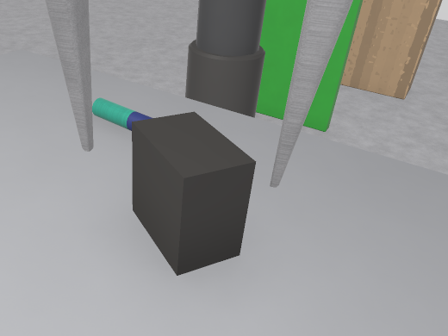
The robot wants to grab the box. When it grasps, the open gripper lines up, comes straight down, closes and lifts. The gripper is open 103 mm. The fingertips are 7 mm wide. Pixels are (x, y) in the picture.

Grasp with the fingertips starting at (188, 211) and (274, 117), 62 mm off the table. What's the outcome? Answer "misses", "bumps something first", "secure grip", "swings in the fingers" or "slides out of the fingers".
misses
